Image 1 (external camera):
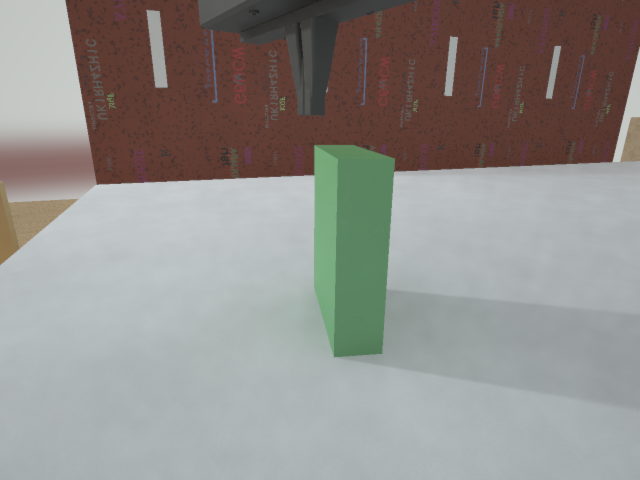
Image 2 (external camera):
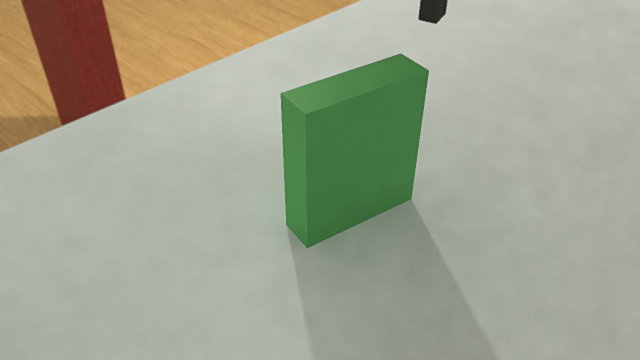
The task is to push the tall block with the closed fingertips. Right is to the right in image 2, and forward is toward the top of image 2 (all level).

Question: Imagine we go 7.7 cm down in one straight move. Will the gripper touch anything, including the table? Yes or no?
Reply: Yes
